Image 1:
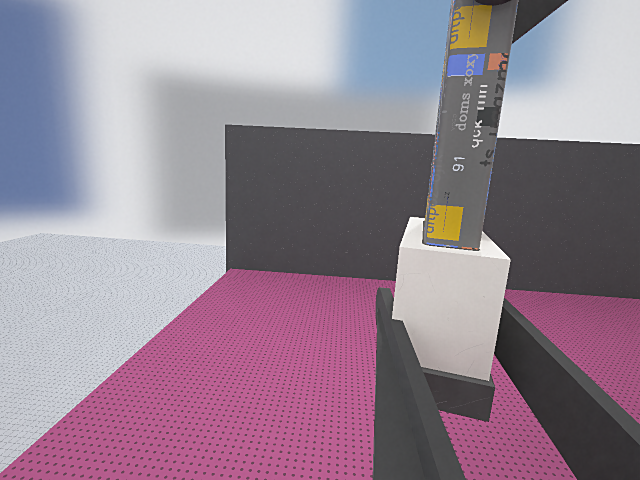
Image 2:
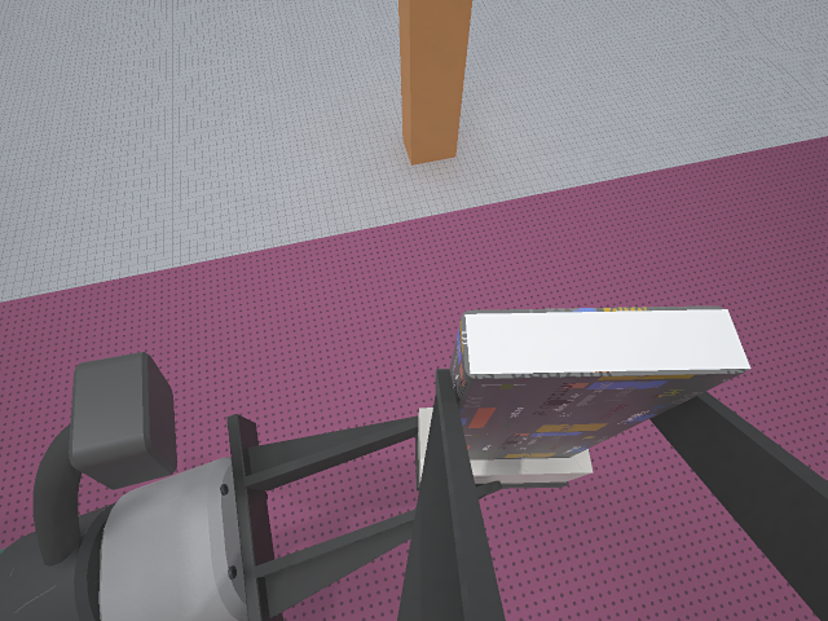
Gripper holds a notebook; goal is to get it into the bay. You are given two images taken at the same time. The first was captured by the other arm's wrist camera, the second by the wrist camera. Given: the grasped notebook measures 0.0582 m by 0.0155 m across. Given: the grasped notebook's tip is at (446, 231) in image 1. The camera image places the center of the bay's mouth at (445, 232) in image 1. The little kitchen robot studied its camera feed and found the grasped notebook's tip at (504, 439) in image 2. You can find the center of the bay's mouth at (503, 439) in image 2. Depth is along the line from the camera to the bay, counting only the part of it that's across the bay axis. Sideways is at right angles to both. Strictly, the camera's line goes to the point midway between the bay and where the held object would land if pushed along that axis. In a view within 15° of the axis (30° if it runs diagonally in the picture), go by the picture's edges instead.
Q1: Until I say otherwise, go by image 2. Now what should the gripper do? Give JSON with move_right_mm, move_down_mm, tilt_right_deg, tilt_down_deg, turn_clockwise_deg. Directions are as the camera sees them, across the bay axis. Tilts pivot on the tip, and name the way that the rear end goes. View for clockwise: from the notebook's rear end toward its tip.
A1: {"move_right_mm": -0.3, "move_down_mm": -0.2, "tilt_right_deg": 0, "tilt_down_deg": 0, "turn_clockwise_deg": 0}

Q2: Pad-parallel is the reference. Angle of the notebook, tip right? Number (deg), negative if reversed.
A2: +0.1
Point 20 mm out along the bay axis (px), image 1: (452, 177)
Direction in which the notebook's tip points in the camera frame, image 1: [-0.05, 0.98, 0.21]
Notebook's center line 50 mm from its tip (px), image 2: (533, 409)
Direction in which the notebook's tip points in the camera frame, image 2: [-0.01, 0.46, 0.89]
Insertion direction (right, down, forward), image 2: [-0.01, 0.45, 0.89]
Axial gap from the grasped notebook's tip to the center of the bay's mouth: 0.2 mm
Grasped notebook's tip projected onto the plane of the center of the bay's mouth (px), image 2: (504, 439)
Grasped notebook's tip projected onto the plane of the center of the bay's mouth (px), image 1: (446, 231)
